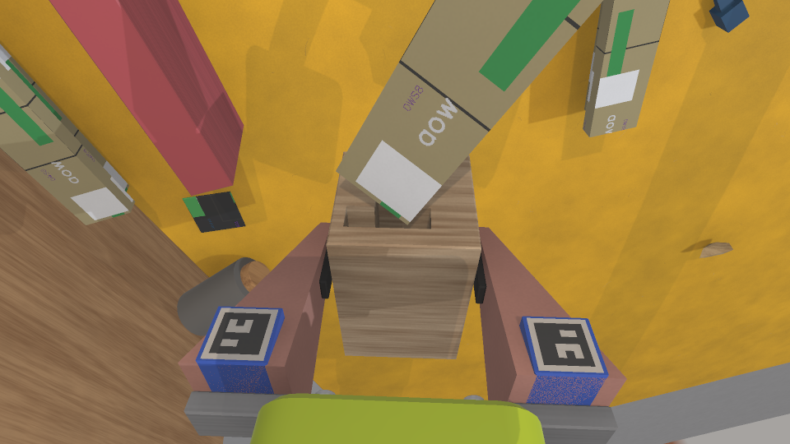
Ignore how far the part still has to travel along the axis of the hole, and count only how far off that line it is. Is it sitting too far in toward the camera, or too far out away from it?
Too far out away from it
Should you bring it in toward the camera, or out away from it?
In toward the camera
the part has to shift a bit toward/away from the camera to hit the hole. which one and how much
toward, 3.0 mm
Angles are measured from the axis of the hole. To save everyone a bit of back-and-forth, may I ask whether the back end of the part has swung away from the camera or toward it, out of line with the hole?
Toward
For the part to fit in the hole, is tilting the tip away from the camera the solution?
No
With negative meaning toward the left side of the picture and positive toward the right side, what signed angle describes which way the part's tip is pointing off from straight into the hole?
-27.3°
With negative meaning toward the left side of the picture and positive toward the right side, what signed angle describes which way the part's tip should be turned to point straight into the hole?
+27.3°
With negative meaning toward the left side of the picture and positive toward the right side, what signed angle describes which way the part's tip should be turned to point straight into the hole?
+27.3°
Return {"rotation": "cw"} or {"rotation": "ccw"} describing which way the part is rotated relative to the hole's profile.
{"rotation": "cw"}
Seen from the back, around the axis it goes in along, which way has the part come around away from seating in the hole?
Clockwise
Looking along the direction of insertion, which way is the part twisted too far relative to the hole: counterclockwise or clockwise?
clockwise
